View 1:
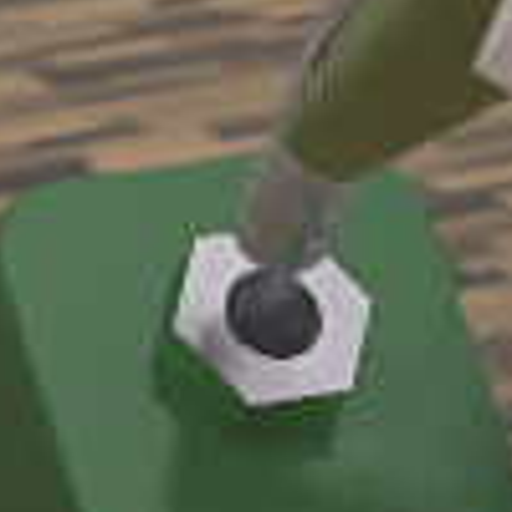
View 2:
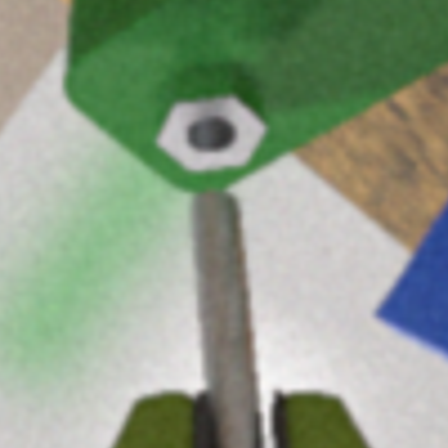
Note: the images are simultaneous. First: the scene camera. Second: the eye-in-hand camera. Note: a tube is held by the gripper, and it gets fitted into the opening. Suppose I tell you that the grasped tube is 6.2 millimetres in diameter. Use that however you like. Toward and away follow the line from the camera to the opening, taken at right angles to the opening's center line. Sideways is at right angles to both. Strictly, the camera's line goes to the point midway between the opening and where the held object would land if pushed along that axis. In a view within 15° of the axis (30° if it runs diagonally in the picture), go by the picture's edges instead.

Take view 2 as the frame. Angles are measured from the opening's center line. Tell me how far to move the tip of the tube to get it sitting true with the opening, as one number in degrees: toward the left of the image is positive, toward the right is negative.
-2°

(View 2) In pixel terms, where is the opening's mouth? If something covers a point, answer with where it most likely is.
(211, 135)

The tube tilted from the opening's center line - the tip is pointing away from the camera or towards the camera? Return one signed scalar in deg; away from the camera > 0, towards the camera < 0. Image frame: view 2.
-5

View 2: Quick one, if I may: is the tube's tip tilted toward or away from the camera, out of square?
Toward

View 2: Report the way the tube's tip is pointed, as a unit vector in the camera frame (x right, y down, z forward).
[-0.06, -0.75, 0.66]

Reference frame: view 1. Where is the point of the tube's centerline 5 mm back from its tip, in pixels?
(297, 195)

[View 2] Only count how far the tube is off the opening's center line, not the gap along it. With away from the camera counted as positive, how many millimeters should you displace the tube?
-2.5 mm

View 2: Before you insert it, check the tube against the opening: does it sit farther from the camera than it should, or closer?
Farther

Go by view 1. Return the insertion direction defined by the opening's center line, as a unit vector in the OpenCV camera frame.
[-0.43, 0.33, 0.84]

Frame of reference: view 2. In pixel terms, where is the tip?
(214, 205)

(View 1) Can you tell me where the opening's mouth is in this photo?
(273, 314)

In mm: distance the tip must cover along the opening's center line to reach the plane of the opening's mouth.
9.5 mm

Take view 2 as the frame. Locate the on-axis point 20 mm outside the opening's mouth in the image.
(218, 260)

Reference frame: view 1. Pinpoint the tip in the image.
(281, 232)

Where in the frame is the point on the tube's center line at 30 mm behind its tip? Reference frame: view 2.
(235, 430)

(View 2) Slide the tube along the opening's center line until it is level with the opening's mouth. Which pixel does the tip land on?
(211, 149)

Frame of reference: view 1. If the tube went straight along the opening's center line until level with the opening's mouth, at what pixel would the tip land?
(238, 296)

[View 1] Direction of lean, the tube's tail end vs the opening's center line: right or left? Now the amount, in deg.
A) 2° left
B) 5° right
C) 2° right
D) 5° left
D

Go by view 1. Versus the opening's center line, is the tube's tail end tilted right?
no
